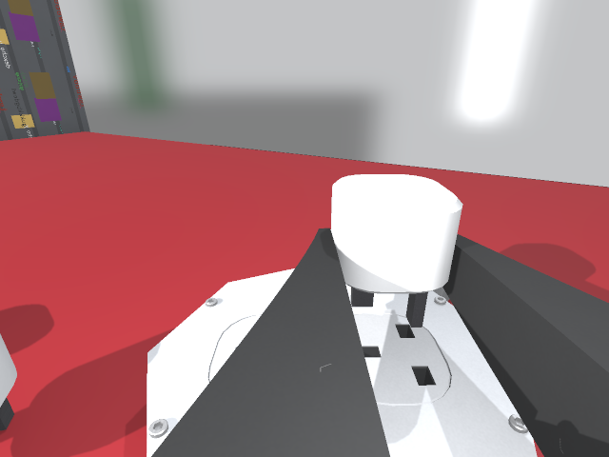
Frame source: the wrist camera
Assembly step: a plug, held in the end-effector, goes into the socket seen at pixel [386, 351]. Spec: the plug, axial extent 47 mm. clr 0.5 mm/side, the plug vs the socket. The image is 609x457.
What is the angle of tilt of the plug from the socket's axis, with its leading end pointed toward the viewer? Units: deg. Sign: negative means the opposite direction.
0

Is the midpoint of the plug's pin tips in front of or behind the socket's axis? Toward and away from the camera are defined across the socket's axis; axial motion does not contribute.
behind

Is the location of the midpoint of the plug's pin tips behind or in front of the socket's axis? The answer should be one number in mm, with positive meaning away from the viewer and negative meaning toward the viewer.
14

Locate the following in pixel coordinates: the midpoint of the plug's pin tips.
[380, 304]

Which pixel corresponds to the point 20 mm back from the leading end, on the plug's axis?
[385, 258]

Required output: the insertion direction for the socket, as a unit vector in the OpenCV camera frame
[0.00, 0.92, 0.40]

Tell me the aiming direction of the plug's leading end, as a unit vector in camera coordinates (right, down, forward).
[0.00, 0.92, 0.40]

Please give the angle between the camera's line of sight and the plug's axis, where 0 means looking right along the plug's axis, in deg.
55

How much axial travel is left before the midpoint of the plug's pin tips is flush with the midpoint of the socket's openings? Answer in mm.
10 mm

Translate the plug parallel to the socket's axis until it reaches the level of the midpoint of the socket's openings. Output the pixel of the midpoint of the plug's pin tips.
[378, 324]

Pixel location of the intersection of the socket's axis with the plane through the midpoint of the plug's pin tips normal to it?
[389, 330]
